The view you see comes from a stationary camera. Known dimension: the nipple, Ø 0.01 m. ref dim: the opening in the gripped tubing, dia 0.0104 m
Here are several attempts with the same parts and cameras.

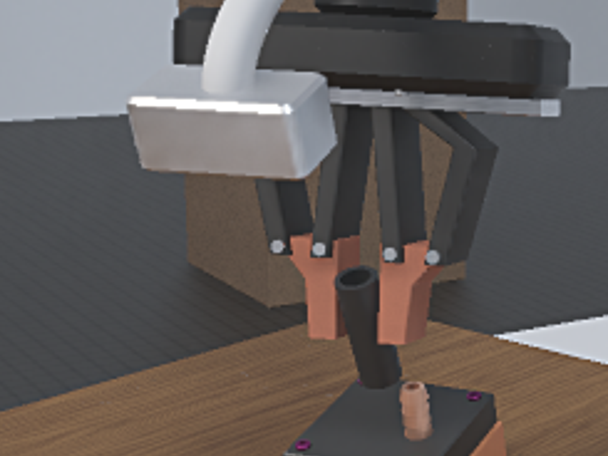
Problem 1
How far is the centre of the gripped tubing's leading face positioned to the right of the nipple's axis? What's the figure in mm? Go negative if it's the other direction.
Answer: -10.0
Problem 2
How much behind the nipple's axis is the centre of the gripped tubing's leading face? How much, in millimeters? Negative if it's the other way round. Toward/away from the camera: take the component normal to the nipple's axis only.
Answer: 5.9
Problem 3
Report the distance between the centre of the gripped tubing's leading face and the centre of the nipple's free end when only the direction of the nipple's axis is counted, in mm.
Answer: 2.5 mm

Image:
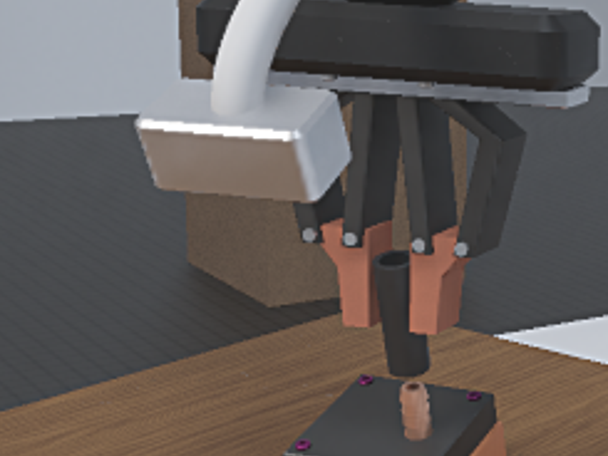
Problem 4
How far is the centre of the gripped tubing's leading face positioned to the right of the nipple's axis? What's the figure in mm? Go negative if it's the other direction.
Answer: 0.0
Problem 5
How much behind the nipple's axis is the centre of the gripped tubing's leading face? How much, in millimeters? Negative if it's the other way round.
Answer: 0.0
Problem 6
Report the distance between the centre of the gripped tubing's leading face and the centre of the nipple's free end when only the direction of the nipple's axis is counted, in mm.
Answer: 8.0 mm

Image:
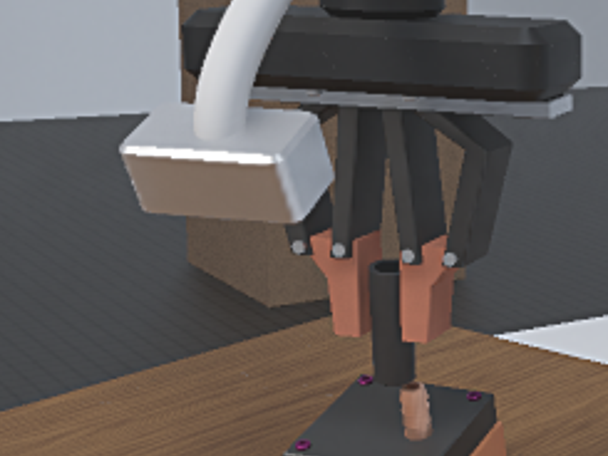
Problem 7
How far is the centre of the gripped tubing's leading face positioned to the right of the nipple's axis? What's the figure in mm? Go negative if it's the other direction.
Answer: -5.5
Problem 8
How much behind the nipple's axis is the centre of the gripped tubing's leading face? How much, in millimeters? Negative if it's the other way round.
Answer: 5.8
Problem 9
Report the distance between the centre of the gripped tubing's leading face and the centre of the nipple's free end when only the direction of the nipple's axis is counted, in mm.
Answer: 1.6 mm

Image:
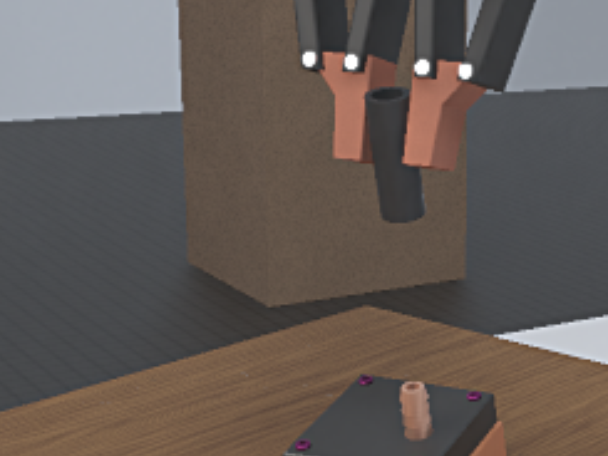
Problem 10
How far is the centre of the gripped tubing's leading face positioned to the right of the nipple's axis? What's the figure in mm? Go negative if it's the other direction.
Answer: 4.9
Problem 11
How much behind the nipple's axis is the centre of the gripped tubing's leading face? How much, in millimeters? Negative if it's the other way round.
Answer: 0.3
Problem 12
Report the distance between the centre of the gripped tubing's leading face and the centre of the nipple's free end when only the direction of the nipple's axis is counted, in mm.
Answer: 68.0 mm

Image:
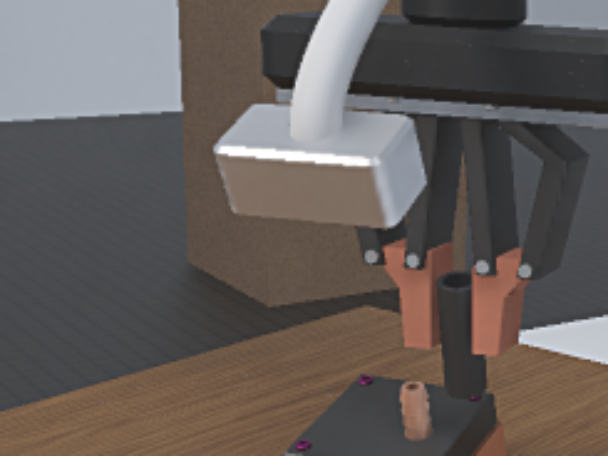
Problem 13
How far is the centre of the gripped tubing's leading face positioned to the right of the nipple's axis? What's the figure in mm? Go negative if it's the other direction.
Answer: 18.4
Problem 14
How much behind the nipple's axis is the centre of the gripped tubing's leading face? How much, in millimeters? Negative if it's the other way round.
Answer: -8.4
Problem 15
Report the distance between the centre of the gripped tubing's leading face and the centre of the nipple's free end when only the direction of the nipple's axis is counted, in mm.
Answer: 1.3 mm

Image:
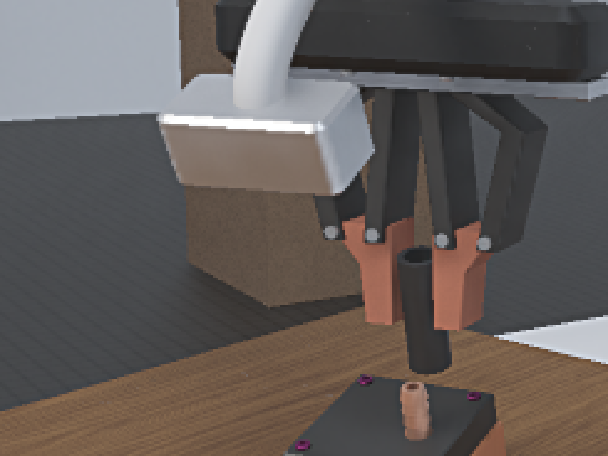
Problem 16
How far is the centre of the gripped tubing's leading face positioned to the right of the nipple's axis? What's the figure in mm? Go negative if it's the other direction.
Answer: 7.3
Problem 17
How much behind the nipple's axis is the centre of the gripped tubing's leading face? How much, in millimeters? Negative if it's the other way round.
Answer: -3.6
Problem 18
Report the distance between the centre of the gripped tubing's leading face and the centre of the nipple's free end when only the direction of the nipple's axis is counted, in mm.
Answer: 10.3 mm
